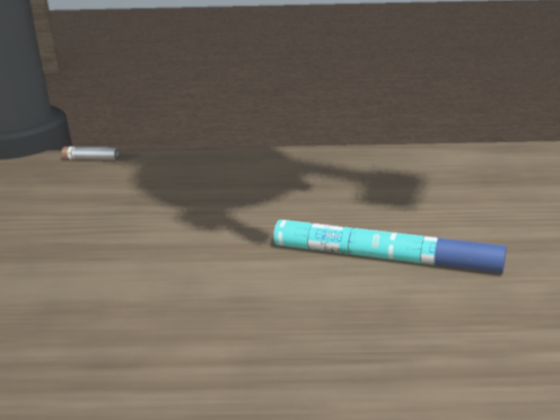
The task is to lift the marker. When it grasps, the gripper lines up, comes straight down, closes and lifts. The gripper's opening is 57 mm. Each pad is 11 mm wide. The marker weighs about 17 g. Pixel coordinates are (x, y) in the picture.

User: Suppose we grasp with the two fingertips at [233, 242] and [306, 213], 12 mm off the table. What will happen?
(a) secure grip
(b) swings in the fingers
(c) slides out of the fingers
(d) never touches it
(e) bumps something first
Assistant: c
